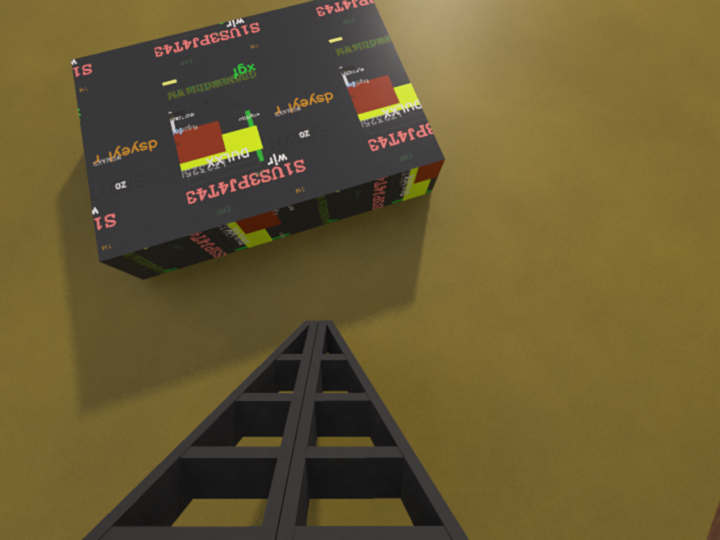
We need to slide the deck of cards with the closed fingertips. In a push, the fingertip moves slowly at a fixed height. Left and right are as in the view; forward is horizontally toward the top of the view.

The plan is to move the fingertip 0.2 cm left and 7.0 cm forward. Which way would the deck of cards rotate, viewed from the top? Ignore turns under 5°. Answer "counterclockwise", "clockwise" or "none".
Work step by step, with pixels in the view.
The push goes from (319, 334) to (320, 104).
In the view, it goes mostly up.
The center of mass is at (258, 128). Projected to the push's height, it's at (256, 123).
The push's line passes right of the center of mass.
Pushing up, right of the center of mass, turns it counterclockwise.
Answer: counterclockwise
